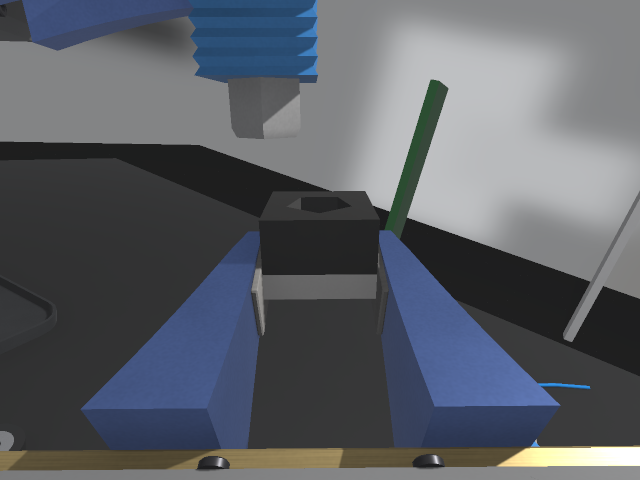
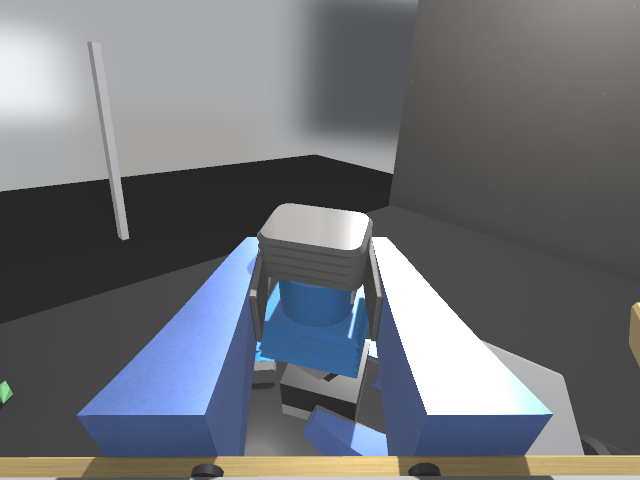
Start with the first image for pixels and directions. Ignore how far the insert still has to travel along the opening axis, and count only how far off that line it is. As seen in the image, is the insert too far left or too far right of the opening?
Too far left

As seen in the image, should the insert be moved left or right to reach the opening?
Right

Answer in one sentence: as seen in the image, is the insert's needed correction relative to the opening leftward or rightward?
Its needed correction is rightward.
